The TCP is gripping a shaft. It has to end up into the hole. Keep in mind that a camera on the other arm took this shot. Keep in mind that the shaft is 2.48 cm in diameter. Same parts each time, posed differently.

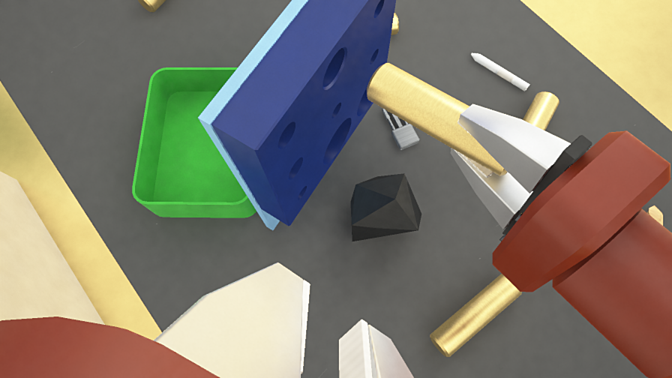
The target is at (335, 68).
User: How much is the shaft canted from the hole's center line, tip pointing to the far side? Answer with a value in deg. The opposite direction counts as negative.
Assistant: 8
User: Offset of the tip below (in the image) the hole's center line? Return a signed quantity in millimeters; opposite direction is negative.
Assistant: -5.4
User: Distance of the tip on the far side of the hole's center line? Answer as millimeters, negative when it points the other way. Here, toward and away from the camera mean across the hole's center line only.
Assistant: 2.5
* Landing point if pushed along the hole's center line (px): (340, 61)

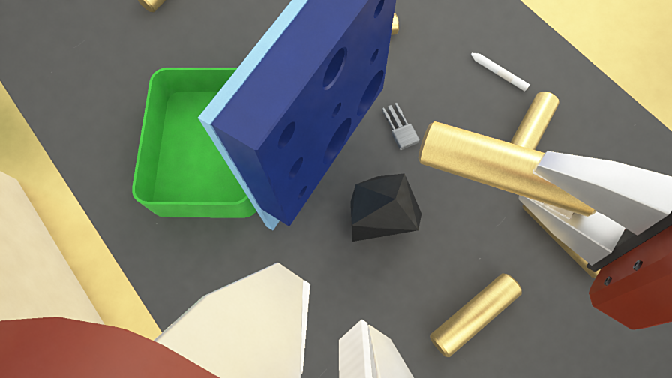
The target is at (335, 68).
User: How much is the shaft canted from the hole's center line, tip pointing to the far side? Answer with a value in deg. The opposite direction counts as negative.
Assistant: 3
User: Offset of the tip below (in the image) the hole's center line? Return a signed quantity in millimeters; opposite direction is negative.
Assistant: 12.5
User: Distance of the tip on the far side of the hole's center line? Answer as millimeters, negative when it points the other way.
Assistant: -13.9
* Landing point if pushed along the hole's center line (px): (319, 84)

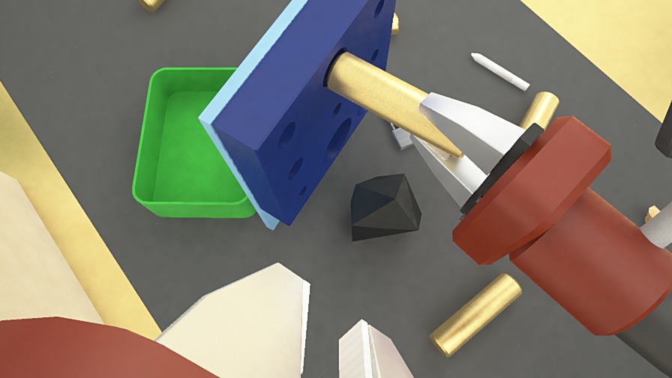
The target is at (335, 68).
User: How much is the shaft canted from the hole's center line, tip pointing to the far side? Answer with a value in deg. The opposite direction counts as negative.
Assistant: 0
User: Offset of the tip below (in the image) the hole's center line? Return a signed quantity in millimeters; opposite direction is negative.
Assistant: 0.2
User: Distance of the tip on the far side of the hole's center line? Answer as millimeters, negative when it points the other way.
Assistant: 0.4
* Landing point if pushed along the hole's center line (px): (335, 69)

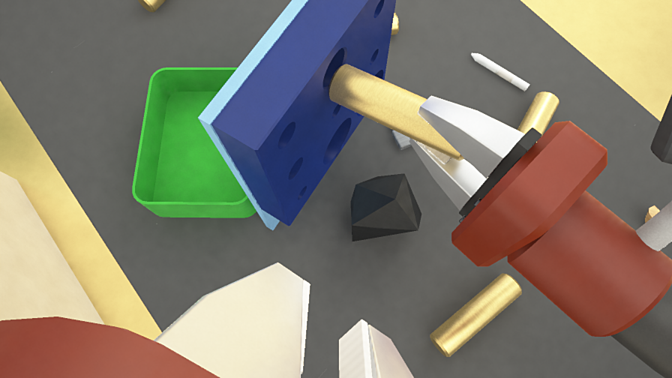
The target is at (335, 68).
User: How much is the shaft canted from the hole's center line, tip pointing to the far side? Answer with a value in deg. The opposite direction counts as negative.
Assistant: 6
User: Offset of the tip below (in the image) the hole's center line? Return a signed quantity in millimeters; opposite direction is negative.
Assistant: 6.3
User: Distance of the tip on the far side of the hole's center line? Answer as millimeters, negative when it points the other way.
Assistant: 11.5
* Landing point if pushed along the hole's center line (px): (335, 80)

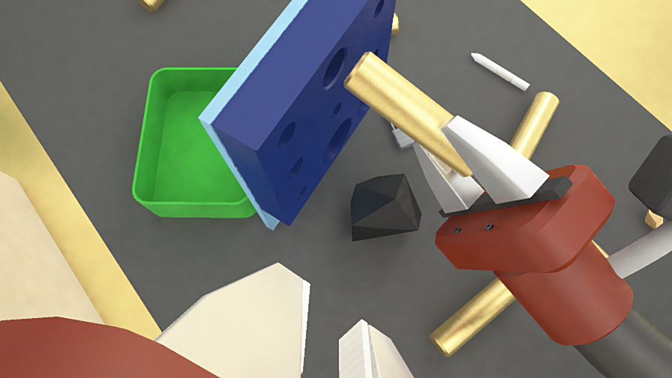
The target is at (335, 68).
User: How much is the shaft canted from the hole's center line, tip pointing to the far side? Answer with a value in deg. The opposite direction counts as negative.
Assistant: -17
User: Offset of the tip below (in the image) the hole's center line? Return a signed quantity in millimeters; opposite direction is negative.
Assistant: -5.8
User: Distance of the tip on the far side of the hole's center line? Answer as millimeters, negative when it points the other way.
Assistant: -15.7
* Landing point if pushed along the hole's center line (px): (332, 55)

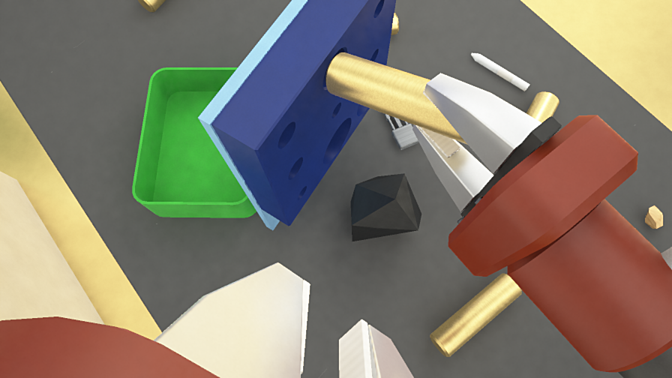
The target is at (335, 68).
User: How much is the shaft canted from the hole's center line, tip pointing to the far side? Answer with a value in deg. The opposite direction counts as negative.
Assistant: 14
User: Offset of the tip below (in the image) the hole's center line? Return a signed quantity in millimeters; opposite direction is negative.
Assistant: 1.8
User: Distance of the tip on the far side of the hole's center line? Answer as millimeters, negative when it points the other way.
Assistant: -10.9
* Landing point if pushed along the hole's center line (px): (328, 68)
